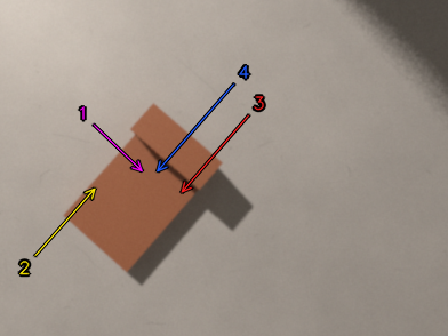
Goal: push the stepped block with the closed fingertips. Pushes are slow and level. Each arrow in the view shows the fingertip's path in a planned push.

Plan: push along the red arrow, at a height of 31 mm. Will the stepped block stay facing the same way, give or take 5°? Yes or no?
No
